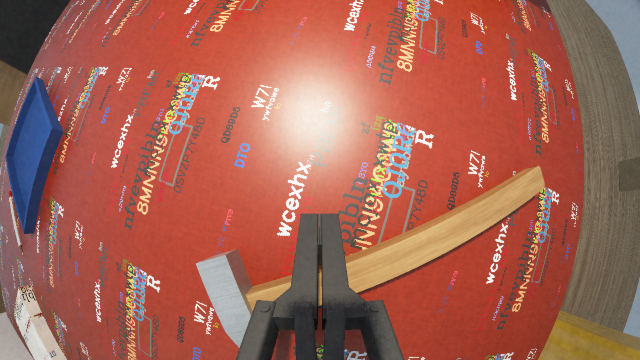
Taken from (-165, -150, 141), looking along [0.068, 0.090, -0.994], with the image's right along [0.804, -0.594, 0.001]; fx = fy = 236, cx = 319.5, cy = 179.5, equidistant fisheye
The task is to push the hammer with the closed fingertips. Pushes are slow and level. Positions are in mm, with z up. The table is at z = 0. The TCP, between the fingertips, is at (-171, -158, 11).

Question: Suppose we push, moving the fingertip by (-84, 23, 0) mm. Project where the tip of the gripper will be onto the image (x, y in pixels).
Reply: (189, 269)

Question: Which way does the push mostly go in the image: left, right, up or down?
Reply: left

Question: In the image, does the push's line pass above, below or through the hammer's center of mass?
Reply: Above it

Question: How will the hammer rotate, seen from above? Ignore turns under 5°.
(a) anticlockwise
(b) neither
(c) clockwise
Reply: a
